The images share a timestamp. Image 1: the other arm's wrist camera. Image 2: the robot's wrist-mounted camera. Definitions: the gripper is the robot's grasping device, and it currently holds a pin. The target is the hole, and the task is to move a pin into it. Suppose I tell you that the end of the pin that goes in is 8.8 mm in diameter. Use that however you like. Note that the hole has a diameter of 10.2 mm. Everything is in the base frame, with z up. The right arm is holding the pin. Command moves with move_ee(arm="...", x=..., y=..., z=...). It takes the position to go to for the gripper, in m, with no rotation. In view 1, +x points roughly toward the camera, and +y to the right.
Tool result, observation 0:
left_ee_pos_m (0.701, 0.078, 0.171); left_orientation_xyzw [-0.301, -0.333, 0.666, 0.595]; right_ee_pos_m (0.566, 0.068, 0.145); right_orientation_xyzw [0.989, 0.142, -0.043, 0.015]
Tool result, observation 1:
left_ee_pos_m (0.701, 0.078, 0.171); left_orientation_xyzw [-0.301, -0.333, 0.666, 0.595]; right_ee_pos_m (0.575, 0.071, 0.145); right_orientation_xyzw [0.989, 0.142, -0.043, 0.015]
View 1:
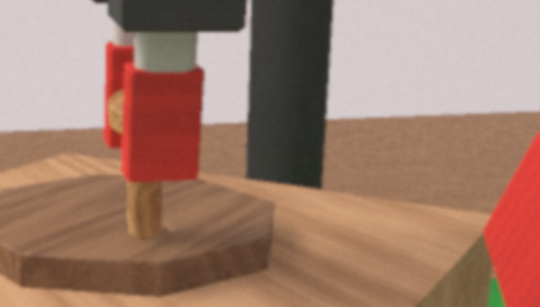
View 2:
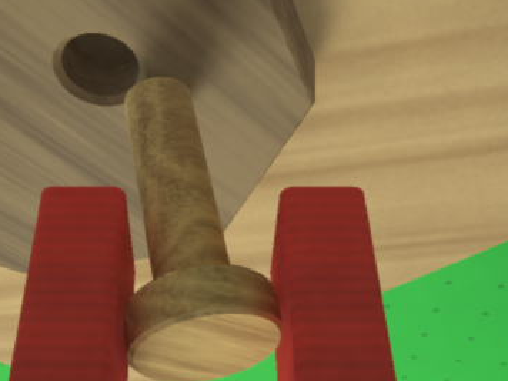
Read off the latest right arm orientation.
[0.989, 0.142, -0.043, 0.015]
